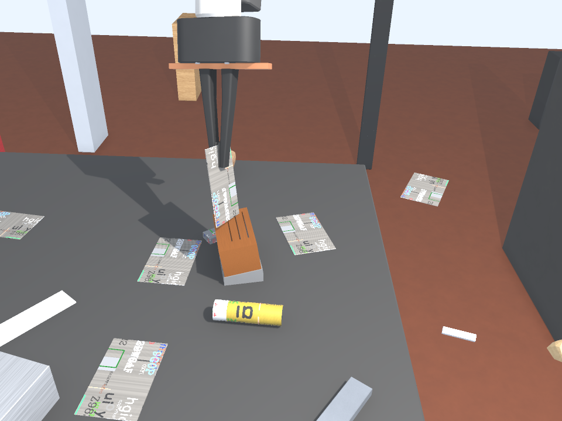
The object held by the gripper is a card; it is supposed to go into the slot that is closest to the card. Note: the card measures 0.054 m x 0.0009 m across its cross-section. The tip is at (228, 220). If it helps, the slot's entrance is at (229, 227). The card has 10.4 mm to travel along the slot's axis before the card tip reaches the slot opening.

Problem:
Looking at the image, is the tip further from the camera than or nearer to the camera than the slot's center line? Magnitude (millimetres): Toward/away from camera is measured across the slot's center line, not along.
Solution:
nearer, 1 mm
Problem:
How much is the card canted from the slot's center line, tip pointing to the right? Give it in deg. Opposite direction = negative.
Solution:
-4
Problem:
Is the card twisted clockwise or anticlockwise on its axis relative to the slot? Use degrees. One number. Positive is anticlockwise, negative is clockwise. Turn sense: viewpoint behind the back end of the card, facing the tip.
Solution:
-32
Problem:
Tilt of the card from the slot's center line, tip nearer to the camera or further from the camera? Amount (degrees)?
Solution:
nearer, 18 degrees
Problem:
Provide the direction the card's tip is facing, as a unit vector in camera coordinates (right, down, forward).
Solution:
[0.11, 0.96, 0.26]
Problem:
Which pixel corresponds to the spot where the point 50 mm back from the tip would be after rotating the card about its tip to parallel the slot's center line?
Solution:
(220, 182)
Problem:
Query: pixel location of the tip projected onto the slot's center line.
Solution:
(227, 220)
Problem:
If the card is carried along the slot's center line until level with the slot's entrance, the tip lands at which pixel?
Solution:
(229, 227)
